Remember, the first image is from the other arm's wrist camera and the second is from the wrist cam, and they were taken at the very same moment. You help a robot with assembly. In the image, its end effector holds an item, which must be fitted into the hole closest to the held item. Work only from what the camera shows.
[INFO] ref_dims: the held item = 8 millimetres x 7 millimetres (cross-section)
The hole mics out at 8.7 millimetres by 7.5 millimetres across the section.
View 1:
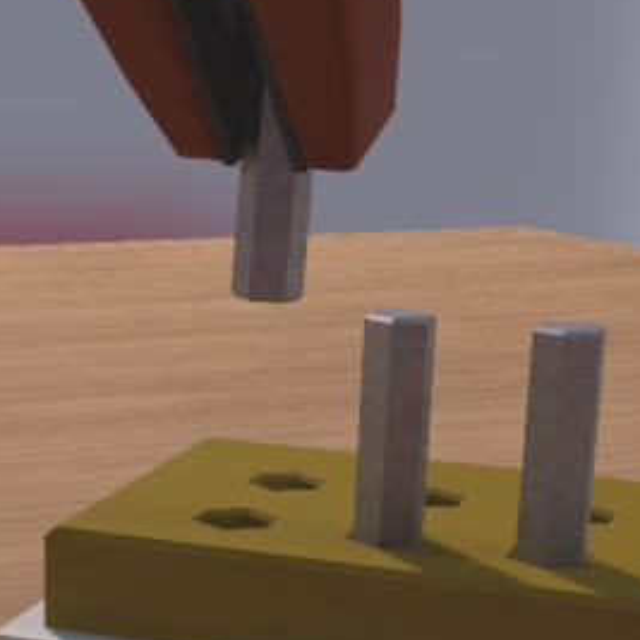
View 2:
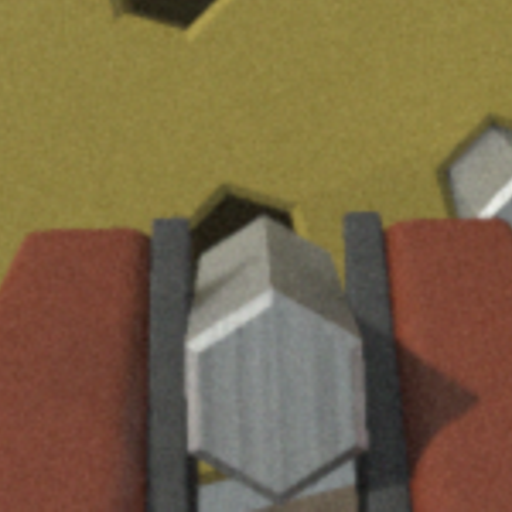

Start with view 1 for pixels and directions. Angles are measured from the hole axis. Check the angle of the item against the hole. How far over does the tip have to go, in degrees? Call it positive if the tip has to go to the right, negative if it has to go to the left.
+2°
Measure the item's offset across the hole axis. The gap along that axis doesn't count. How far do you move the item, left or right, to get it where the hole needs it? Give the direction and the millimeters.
2.6 mm left
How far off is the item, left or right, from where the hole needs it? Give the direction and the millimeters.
2.6 mm right
